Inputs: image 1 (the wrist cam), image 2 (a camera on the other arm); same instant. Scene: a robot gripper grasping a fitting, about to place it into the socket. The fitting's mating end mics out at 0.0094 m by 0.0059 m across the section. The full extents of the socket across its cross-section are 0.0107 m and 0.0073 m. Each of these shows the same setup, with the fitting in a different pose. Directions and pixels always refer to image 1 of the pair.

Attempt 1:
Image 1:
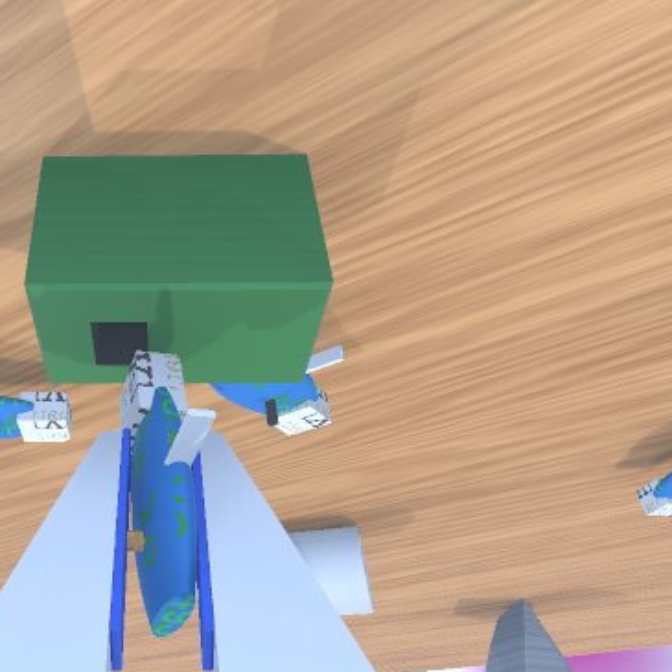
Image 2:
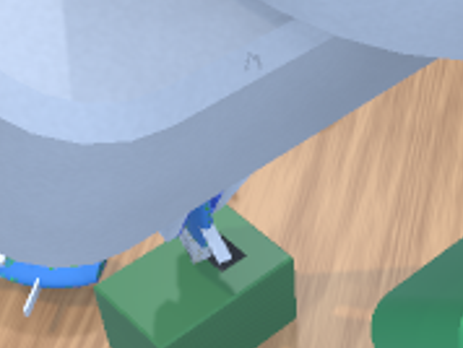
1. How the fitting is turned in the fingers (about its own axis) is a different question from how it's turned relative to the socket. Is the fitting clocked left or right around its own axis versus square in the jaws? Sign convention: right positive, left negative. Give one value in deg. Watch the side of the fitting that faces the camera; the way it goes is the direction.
15
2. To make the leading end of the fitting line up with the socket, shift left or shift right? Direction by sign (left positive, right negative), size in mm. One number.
3.7
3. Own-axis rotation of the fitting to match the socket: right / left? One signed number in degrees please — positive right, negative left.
-15
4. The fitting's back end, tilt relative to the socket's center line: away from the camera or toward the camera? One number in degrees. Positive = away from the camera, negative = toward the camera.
-10
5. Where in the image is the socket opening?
[120, 344]
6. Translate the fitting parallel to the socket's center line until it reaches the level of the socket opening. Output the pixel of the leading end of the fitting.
[148, 355]
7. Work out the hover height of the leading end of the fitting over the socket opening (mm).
2.7 mm

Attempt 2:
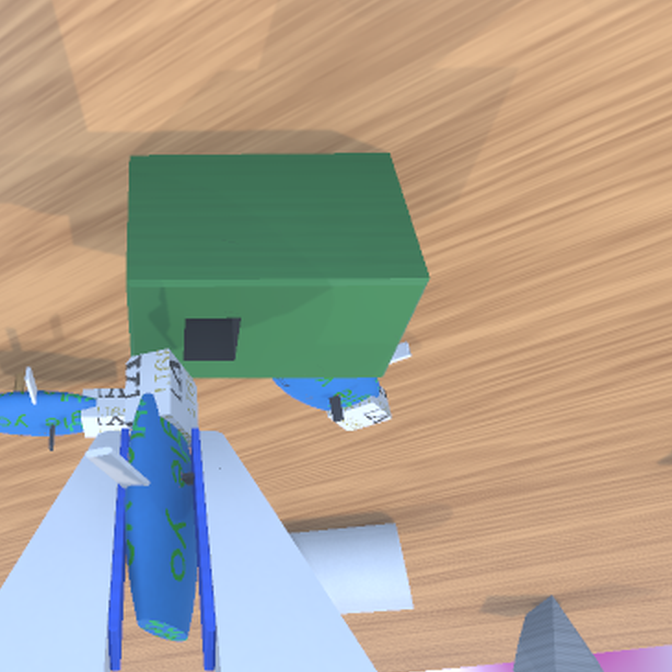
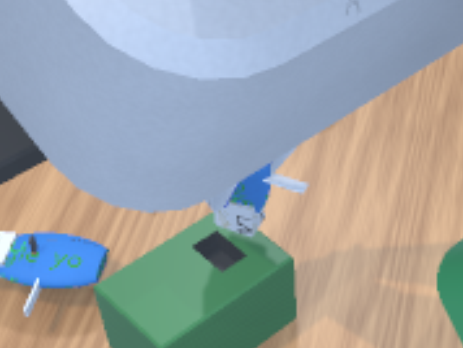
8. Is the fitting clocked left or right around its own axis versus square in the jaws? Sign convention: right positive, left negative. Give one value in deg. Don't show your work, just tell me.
-23
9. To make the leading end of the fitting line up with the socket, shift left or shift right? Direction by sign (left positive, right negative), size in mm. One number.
-6.6
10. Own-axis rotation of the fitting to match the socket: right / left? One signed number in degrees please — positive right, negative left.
23
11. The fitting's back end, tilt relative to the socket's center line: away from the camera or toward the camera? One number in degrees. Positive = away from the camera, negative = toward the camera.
0
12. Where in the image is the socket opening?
[211, 340]
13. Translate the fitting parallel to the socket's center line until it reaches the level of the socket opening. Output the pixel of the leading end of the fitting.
[162, 340]
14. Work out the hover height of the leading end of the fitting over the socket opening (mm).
4.2 mm

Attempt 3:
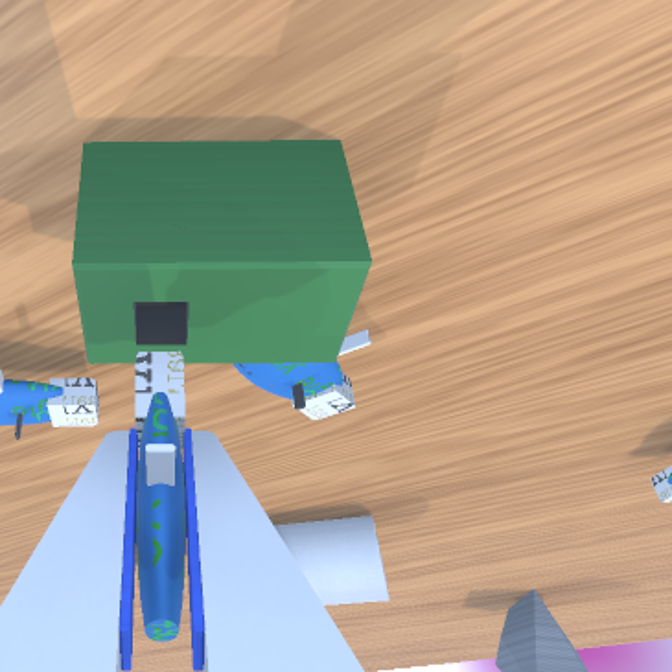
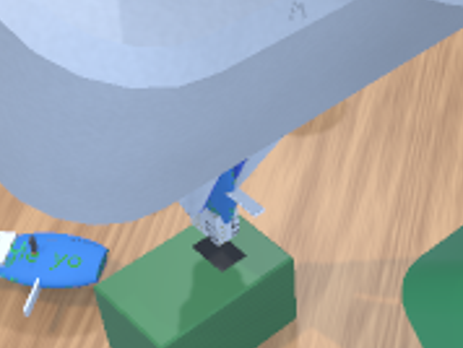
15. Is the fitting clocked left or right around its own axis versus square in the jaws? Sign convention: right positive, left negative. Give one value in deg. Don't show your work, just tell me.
0
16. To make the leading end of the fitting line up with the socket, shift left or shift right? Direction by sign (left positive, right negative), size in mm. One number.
-0.3
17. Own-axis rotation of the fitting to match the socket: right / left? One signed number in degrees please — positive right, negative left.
0
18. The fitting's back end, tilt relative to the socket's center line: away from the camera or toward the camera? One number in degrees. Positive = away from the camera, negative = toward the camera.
0
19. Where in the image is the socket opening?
[161, 324]
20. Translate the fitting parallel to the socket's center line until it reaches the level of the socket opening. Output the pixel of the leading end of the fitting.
[159, 327]
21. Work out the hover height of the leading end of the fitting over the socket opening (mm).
6.3 mm
